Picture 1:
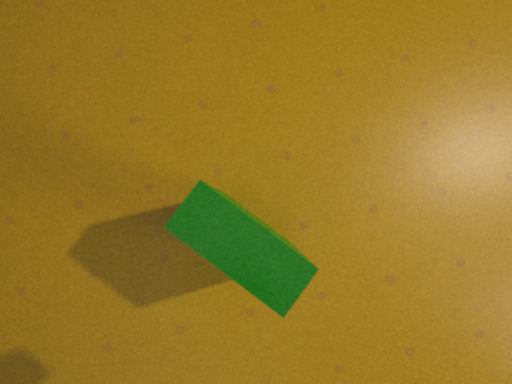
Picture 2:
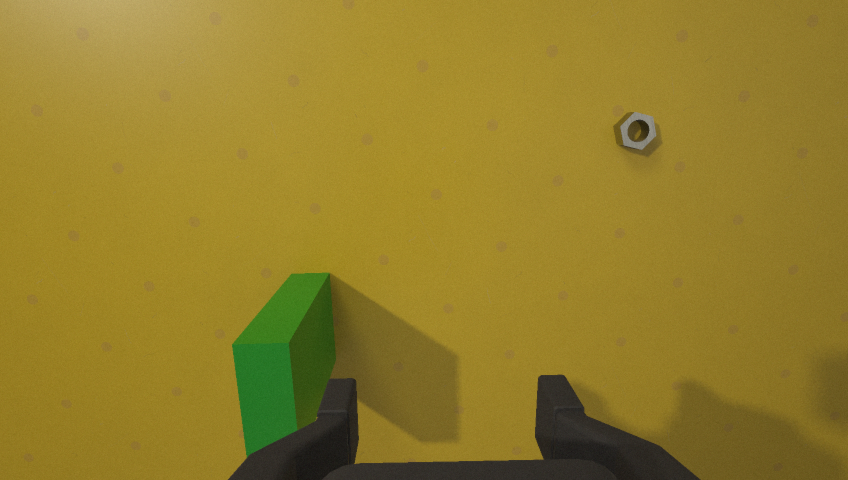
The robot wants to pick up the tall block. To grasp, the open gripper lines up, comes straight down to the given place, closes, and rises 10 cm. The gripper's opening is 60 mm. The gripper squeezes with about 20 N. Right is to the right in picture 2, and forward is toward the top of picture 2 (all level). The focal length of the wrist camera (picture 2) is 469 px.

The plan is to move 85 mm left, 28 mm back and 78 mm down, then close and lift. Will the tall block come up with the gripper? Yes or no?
Yes
